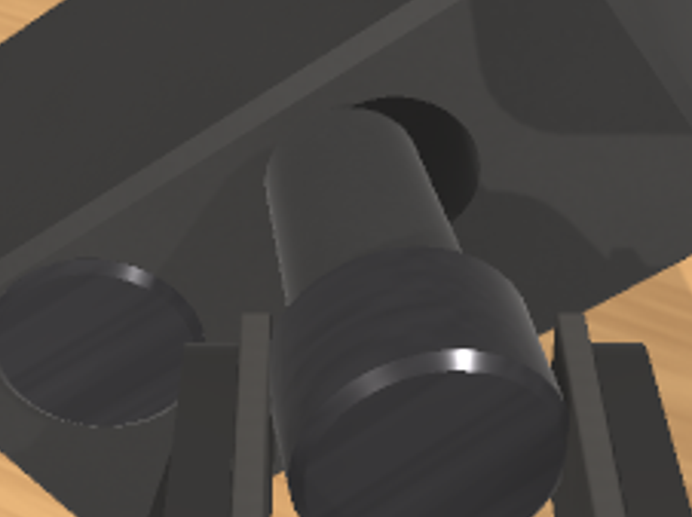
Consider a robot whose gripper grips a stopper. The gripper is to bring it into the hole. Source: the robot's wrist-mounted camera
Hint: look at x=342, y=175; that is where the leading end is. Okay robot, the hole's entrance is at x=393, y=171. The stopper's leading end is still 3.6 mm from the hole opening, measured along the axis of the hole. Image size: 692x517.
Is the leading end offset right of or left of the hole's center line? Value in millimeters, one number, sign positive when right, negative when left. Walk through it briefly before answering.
Leading end at x=342, y=175, hole at x=393, y=171
Gap along the axis ≈ 3.6 mm
Pushed straight in, it lands at x=341, y=152
Its miss has a component of 50.9 px left
Scale that way ≈ 11.16 px/mm
Offset = 50.9 / 11.16 = 4.6 mm
So: -4.6

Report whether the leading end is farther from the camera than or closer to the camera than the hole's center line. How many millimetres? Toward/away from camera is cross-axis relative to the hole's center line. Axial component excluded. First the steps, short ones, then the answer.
Leading end at x=342, y=175, hole at x=393, y=171
Gap along the axis ≈ 3.6 mm
Pushed straight in, it lands at x=341, y=152
Its miss has a component of 21.5 px closer to the camera
Scale that way ≈ 9.38 px/mm
Offset = 21.5 / 9.38 = 2.3 mm
So: 2.3 mm closer

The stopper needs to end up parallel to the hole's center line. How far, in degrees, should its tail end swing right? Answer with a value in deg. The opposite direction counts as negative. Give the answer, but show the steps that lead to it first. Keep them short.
Leading end at x=342, y=175
30 mm back along its center line: x=410, y=395
If it were straight, that would be at x=346, y=401
The difference has a component of 64.3 px right
At about 13.22 px/mm, that's 64.3 / 13.22 = 4.9 mm
Its tail end leans asin(4.9 / 30) = 9° that way, so its leading end points left
So: -9

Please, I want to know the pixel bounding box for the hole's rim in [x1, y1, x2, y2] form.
[306, 96, 479, 242]

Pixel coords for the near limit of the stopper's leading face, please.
x=338, y=108

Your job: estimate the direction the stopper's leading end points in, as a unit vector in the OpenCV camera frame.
[-0.18, -0.67, 0.72]
